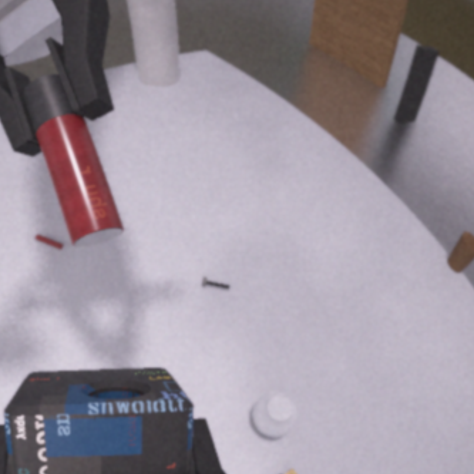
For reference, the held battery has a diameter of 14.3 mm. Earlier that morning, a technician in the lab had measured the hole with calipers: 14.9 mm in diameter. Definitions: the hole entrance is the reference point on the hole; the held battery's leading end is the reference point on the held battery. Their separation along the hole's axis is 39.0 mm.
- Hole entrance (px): (116, 388)
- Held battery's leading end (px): (98, 238)
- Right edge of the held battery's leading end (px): (124, 230)
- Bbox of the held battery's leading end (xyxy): [72, 227, 124, 247]
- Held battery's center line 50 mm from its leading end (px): (46, 88)
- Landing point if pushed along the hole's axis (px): (103, 383)
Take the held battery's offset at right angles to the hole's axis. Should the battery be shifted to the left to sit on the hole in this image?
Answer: No
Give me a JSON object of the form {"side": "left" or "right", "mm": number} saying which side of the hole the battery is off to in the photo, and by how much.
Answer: {"side": "left", "mm": 3.3}
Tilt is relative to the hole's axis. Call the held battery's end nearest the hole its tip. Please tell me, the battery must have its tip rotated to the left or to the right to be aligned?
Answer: To the left.
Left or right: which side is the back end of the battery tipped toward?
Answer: Left
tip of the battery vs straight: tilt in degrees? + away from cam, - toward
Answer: -8°
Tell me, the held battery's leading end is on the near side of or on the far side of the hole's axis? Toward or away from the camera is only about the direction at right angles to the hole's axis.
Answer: Far side
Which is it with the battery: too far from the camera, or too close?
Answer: Too far from the camera, 5.3 mm.
